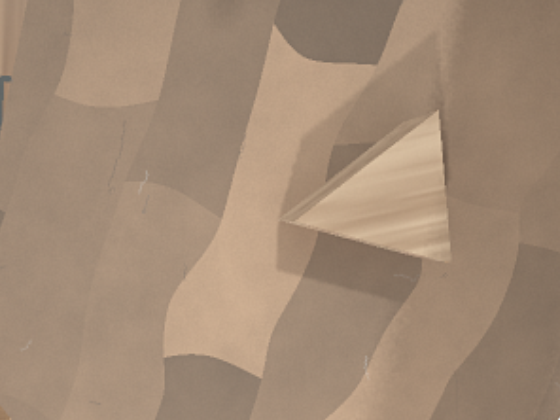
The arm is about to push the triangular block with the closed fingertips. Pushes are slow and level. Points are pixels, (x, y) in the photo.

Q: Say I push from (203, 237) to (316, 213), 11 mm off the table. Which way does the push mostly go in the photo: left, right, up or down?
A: right

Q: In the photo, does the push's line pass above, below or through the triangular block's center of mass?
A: Through it

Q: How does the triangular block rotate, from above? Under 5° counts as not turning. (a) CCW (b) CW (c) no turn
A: c
